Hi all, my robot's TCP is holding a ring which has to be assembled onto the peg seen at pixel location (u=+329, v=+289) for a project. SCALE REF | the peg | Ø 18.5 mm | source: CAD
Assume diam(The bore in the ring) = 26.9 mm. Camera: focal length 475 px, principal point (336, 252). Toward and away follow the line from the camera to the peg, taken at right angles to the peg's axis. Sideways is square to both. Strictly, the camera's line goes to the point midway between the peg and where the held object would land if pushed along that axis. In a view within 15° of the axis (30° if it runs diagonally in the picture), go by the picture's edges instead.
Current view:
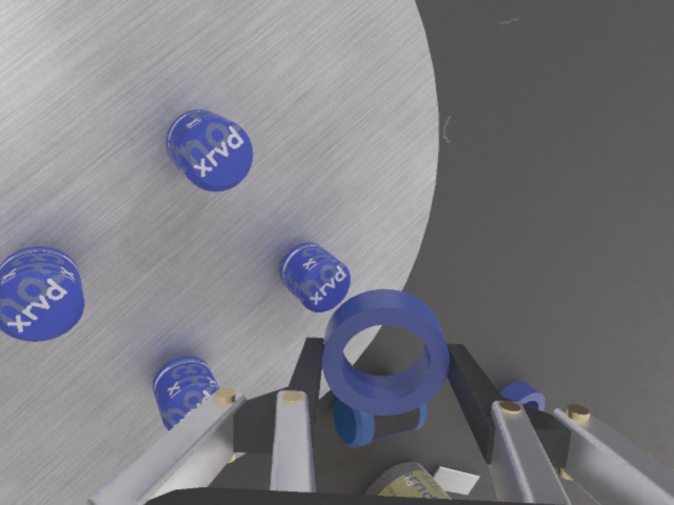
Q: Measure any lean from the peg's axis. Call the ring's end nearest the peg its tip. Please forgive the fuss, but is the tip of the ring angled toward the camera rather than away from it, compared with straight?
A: No
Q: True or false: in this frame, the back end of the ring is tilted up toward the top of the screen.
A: False
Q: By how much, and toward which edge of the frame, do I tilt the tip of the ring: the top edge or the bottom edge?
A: 20.4° toward the bottom edge
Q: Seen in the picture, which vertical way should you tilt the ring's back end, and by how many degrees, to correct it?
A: Up, 20.4°
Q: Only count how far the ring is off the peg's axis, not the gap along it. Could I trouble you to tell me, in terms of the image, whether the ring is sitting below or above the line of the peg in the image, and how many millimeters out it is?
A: Below, 1.0 mm
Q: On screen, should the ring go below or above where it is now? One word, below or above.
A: above
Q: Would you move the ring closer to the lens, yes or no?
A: Yes
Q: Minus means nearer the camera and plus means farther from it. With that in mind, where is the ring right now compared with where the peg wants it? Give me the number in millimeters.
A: +22.5 mm
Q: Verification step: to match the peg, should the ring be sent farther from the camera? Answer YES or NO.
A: NO
